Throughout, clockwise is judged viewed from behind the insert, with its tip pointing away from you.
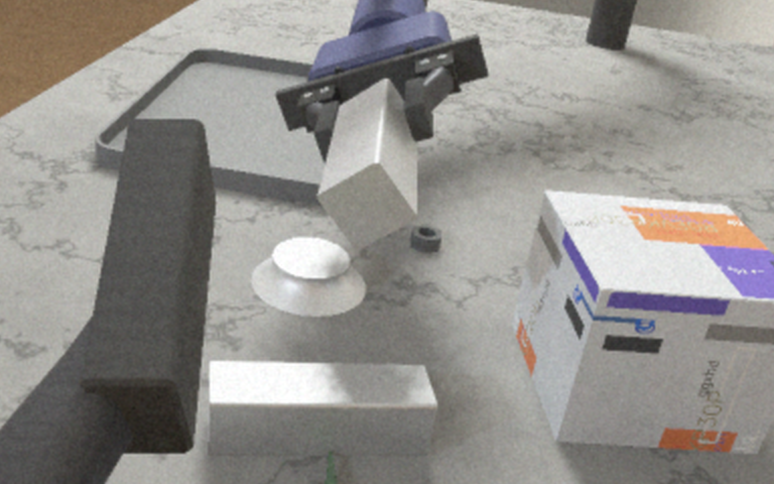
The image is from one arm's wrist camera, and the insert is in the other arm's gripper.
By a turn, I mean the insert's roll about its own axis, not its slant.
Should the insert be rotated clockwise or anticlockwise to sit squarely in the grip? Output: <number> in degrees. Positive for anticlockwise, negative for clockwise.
16.2
